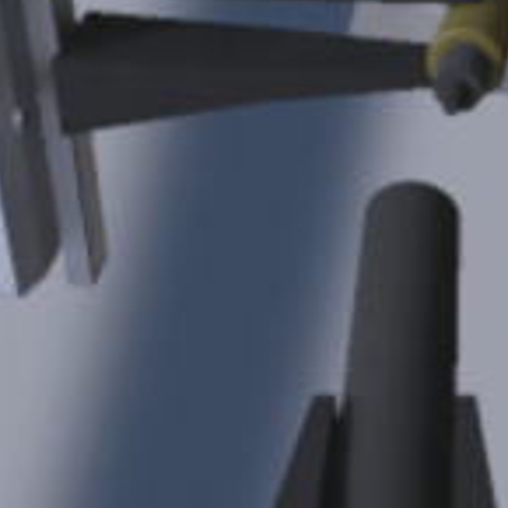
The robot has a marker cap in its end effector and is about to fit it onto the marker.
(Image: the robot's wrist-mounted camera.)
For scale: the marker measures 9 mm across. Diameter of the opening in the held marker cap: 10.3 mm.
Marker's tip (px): (451, 108)
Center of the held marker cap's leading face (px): (412, 217)
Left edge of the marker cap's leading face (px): (365, 206)
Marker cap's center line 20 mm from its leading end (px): (405, 319)
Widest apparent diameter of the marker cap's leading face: 96 px
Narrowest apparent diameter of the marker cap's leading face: 75 px
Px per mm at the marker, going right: 6.3
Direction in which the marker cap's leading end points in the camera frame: [0.03, -0.59, 0.81]
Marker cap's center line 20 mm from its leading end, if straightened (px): (379, 310)
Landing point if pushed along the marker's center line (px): (451, 107)

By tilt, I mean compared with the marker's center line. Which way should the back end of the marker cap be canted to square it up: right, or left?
It should be canted left.

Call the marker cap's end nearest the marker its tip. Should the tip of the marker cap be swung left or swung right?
It should be swung right.
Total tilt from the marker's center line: 9°
